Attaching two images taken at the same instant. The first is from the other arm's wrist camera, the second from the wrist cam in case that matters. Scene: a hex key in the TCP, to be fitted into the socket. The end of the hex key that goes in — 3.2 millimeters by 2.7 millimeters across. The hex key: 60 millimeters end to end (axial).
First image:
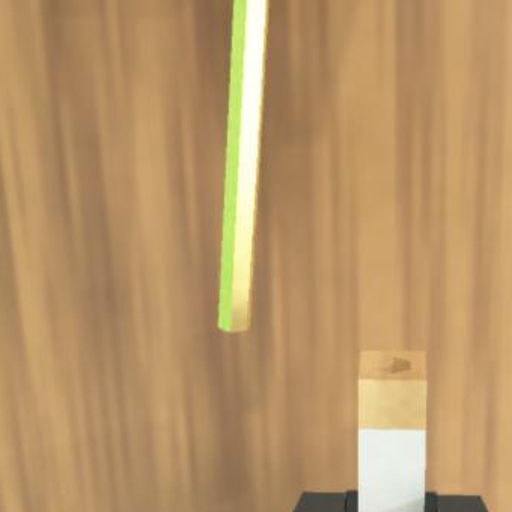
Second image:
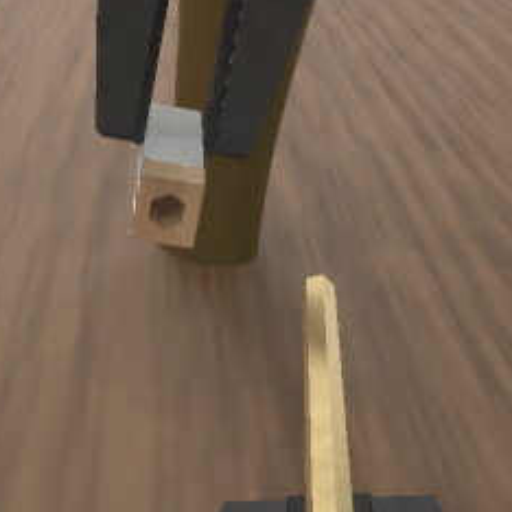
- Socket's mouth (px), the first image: (392, 364)
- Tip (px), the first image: (234, 327)
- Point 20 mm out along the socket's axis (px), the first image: (394, 148)
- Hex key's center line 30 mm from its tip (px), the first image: (251, 9)
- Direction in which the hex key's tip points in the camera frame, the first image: [-0.09, 0.96, 0.26]
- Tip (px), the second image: (318, 288)
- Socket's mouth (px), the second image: (167, 211)
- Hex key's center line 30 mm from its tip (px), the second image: (326, 459)
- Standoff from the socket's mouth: 0.0016 m
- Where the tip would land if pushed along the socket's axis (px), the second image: (316, 281)
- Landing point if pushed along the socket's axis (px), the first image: (234, 343)

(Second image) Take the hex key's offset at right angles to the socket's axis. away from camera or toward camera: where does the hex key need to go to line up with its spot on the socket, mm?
toward camera, 9.1 mm

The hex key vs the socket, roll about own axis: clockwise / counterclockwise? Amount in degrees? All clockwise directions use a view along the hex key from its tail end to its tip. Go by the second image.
Clockwise, 2 degrees

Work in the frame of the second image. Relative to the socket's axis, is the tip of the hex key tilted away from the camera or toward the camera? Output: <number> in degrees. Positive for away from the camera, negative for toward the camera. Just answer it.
+2

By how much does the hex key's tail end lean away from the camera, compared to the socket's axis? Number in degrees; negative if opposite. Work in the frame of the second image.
-2

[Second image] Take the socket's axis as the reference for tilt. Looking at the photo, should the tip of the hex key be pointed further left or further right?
It should be pointed further left.

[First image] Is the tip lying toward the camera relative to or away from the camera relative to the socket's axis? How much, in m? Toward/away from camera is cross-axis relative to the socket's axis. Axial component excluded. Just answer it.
Away, 0.0063 m

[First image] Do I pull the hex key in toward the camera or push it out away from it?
Pull it in toward the camera, 6.3 mm.

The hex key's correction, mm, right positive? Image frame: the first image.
14.9 mm

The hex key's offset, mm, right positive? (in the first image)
-14.9 mm

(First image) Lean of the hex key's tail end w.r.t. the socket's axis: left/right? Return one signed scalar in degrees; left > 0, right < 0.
-5

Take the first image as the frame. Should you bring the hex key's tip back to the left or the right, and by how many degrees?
The right, 5°
